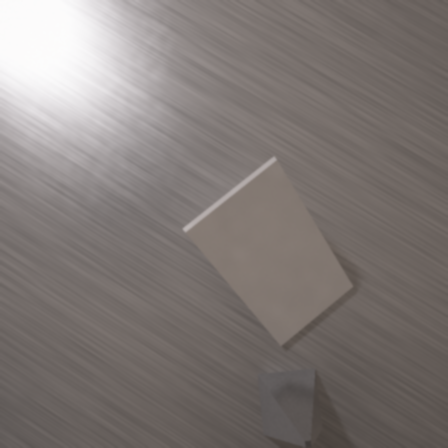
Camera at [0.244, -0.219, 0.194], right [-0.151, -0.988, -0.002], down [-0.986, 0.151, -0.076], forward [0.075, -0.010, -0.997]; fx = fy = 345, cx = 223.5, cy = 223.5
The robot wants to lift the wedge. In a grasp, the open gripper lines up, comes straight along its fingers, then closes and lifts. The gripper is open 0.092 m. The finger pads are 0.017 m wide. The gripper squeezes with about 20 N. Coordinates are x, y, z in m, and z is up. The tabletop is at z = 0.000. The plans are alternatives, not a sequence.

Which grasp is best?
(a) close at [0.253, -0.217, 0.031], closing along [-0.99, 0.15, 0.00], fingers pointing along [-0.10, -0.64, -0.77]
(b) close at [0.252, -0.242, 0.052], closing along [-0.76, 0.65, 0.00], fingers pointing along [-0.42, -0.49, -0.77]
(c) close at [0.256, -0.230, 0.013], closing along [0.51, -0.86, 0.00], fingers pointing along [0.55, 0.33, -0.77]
(c)
